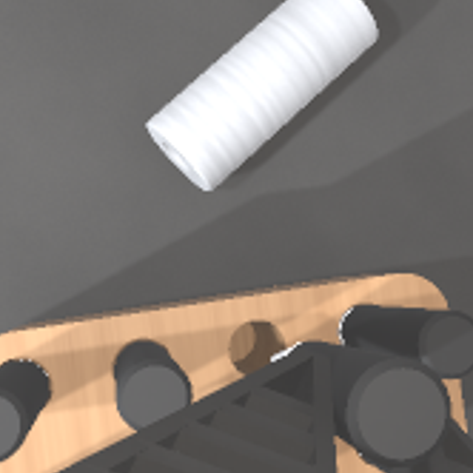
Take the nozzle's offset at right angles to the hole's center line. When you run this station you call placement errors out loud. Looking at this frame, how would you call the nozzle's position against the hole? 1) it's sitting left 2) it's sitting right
2
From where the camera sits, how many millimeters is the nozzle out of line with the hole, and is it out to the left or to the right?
2.9 mm, to the right
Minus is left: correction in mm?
-2.9 mm
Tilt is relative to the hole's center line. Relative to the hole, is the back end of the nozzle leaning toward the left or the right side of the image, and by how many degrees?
Toward the left side, 2 degrees
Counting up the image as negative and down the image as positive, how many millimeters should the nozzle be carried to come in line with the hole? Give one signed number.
-2.0 mm
